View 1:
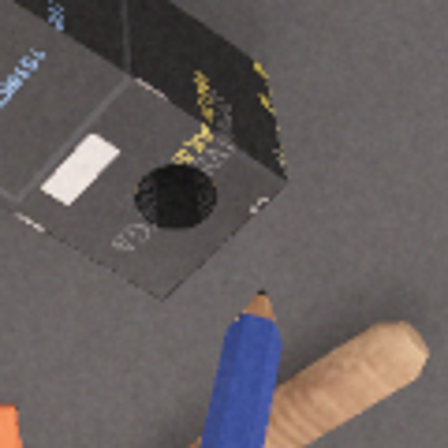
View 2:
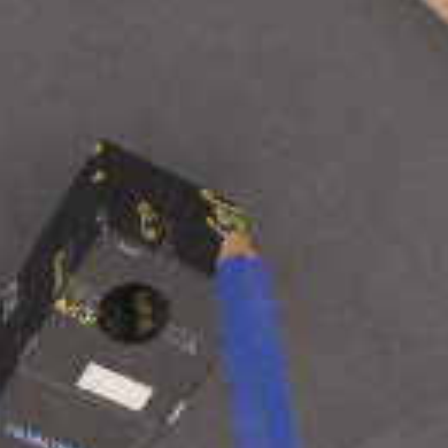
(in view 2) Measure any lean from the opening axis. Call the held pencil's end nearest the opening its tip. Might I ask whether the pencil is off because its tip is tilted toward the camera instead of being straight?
Yes
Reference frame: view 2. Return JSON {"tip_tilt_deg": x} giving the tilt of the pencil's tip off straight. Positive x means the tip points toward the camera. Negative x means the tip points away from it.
{"tip_tilt_deg": 12.3}
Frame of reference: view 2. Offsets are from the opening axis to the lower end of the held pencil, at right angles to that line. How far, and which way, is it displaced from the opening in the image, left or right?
16.0 mm right
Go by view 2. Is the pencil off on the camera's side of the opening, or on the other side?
the camera's side
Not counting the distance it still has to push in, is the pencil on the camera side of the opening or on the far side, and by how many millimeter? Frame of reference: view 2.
On the camera side, 12.7 mm.
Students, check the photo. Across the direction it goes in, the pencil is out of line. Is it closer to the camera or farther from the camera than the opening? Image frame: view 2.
Closer
